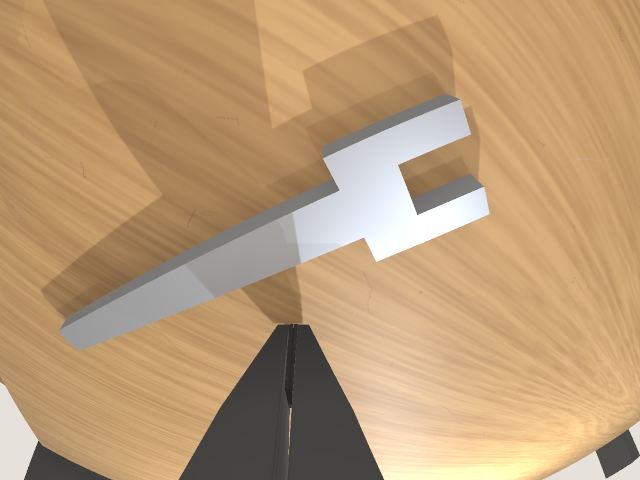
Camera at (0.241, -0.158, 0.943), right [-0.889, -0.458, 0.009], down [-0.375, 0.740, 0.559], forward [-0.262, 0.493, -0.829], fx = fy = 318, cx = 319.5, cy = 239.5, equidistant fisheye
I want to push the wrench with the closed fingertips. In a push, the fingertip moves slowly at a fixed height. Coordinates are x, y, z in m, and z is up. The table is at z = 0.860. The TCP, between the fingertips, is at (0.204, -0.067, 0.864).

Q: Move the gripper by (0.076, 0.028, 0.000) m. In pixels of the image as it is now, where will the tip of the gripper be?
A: (109, 308)

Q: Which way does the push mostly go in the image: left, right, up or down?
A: left

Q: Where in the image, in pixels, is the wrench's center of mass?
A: (209, 269)

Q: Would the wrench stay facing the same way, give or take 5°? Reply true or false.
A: false
